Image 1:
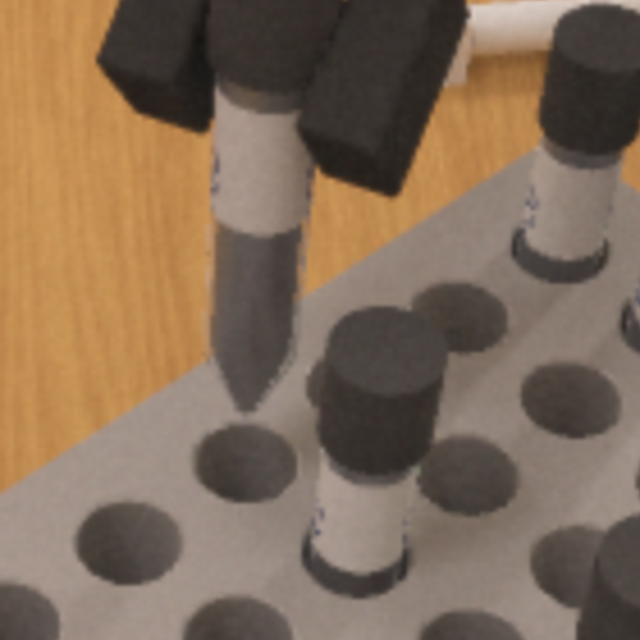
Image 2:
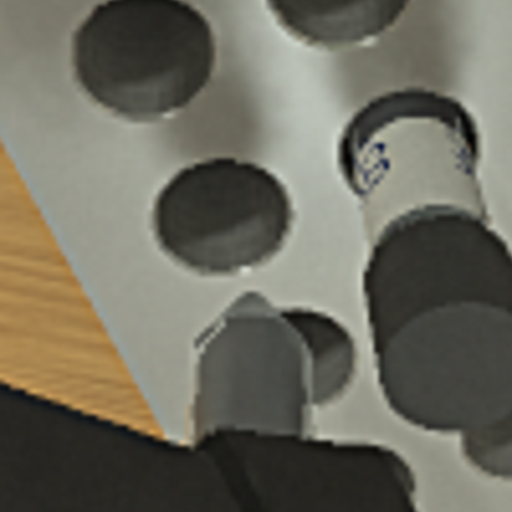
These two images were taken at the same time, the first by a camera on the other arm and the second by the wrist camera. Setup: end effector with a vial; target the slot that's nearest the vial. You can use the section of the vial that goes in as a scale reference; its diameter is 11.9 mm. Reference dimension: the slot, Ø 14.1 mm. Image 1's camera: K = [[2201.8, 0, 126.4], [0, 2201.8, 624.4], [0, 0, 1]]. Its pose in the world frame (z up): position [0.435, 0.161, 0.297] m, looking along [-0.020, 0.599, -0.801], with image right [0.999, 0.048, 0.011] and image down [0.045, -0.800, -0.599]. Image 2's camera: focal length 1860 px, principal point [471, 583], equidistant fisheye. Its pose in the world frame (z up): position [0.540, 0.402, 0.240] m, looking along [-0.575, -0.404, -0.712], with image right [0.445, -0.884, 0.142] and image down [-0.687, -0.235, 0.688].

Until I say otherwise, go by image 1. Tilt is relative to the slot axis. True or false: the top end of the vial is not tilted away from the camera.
False
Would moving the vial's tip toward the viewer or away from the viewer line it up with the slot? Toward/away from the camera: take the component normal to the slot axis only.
away
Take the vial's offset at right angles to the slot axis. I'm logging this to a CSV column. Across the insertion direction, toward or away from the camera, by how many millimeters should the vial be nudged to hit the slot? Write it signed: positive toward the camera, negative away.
-3.0
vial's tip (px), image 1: [245, 410]
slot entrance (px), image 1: [246, 461]
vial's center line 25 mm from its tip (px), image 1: [256, 259]
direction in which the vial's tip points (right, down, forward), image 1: [-0.01, 0.65, 0.76]
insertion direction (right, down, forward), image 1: [-0.01, 0.60, 0.80]
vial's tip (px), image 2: [252, 303]
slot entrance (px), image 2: [222, 218]
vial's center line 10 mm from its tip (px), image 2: [250, 361]
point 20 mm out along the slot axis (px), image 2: [230, 328]
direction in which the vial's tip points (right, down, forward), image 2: [-0.08, -0.67, 0.74]
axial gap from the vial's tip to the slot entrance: 13.3 mm
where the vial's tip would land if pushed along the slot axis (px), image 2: [245, 232]
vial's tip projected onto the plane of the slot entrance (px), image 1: [239, 477]
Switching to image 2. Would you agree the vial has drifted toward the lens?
No
